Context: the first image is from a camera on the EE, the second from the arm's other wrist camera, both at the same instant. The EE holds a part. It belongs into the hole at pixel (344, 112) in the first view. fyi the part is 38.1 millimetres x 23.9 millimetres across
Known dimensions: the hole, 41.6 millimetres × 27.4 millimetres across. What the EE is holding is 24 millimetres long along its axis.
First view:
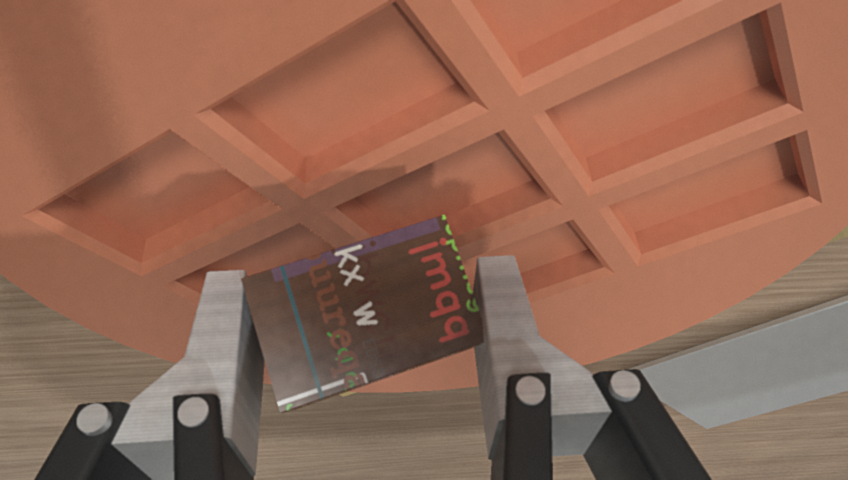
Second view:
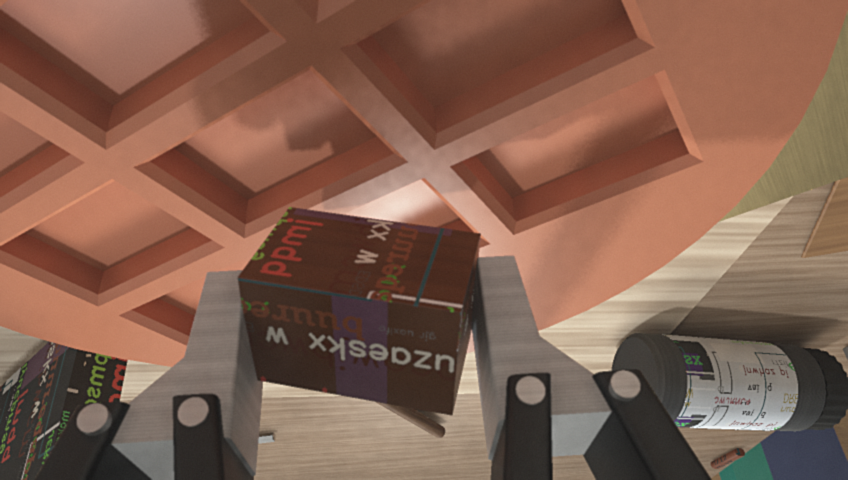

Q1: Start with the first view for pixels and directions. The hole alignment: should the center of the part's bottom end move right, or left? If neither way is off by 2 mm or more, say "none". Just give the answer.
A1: none
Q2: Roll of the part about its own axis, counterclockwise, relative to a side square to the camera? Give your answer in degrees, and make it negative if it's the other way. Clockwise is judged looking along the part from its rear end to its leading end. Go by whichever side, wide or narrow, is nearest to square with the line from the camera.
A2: -2.1
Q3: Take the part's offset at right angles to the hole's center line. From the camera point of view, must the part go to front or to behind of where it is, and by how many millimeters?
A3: To front, 20 mm
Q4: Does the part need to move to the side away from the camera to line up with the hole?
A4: No
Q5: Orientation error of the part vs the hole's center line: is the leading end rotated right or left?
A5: left
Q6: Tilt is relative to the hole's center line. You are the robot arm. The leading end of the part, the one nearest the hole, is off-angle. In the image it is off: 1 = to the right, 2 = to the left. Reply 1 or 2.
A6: 2
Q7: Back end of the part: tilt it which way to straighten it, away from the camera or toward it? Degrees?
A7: Toward the camera, 21.4°
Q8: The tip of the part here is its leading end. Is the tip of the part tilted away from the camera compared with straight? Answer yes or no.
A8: no
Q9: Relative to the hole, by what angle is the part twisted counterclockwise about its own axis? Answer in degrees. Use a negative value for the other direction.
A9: -32.0
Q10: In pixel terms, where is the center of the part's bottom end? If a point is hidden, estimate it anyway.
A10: [346, 258]
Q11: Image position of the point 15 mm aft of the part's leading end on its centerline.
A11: [370, 331]
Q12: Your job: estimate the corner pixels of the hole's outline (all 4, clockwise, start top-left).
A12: [209, 116], [396, 8], [475, 109], [305, 190]
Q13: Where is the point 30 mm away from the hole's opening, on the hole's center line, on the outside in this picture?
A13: [344, 244]
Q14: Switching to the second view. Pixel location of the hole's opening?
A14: [378, 247]
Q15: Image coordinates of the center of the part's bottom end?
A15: [383, 269]
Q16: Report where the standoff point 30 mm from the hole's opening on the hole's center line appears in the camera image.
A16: [382, 360]
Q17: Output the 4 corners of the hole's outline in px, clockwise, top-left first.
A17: [274, 251], [421, 186], [479, 243], [343, 296]
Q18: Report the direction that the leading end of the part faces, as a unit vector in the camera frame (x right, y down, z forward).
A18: [0.20, -0.53, 0.82]
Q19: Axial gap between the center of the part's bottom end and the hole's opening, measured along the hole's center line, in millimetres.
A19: 19 mm
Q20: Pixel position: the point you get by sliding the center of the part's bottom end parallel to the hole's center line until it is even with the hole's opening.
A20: [380, 194]
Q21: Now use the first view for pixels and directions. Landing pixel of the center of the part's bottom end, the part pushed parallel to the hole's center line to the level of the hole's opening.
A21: [346, 182]
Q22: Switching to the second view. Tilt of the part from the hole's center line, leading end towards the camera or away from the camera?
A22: away
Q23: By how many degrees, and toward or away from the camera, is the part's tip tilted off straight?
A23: 22.3 degrees, away from the camera.
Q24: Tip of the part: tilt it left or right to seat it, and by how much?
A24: Left by 16.0°
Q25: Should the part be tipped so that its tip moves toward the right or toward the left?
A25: Its tip should move toward the left.
